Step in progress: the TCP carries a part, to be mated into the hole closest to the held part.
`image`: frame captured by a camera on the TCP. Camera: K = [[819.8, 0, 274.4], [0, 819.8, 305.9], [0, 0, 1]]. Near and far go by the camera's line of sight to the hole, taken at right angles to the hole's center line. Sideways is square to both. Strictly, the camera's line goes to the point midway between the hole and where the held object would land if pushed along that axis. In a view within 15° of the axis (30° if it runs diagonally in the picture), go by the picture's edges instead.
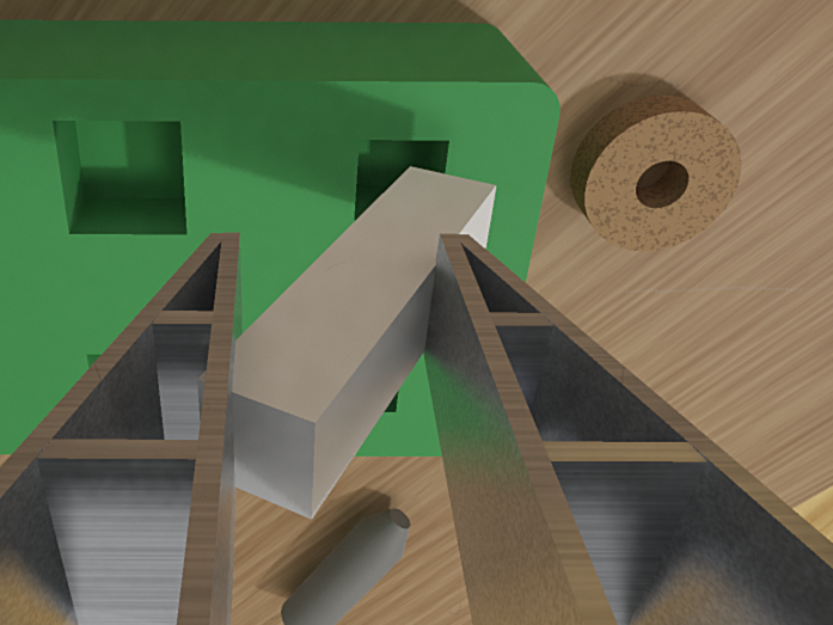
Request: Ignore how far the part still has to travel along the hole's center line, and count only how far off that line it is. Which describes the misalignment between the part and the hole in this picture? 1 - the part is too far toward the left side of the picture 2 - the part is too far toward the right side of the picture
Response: 2
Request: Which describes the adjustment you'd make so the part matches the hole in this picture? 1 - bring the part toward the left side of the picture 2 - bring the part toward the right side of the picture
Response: 1
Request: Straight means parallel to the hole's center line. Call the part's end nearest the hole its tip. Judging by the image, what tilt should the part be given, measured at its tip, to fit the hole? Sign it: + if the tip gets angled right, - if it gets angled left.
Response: -27.2°
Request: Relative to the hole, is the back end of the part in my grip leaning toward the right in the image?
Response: No
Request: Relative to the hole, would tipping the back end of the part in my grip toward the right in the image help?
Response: Yes
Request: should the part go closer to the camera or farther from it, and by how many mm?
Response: closer to the camera, 3.2 mm
